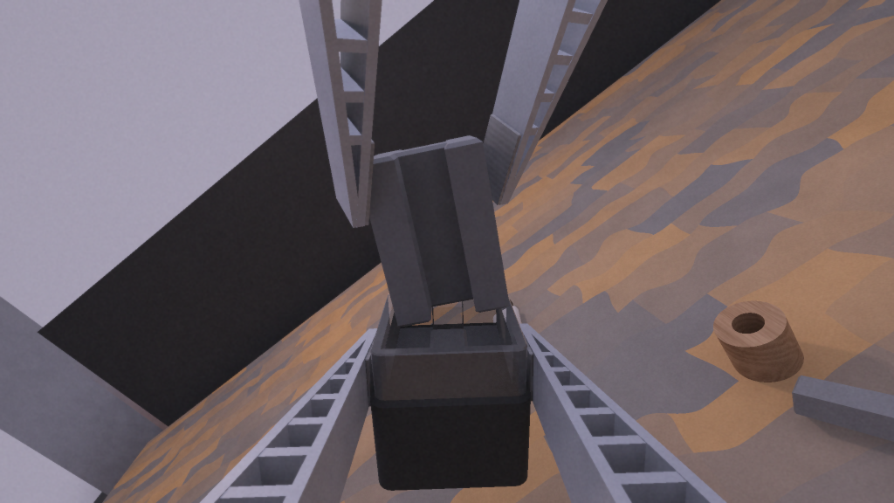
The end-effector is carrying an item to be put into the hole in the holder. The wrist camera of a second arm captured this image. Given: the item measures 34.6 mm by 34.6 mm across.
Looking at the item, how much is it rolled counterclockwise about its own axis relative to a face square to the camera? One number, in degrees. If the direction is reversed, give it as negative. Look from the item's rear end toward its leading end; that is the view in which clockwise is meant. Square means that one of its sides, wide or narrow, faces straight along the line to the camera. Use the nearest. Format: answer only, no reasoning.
-3

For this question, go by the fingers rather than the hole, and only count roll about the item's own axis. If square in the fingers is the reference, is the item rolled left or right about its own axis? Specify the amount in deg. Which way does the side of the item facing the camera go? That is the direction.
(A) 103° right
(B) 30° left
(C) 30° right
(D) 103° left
B

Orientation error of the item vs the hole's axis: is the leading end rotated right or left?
right

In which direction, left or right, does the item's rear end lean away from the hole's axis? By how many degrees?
left, 9°

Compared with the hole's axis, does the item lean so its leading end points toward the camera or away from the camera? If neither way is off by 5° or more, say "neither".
neither

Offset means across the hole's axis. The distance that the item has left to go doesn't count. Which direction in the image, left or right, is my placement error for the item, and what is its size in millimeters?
Right, 1.8 mm

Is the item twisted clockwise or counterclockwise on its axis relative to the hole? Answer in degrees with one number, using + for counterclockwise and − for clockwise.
0

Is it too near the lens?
No

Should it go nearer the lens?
Yes

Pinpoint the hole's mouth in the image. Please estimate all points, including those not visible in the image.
(447, 315)

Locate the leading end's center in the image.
(452, 296)

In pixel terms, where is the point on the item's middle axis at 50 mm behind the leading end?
(421, 150)

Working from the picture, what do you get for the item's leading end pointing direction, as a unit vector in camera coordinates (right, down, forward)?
[0.19, 0.94, 0.30]

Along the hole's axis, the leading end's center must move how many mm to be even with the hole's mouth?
4.1 mm

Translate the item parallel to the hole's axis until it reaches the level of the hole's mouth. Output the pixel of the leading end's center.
(452, 306)
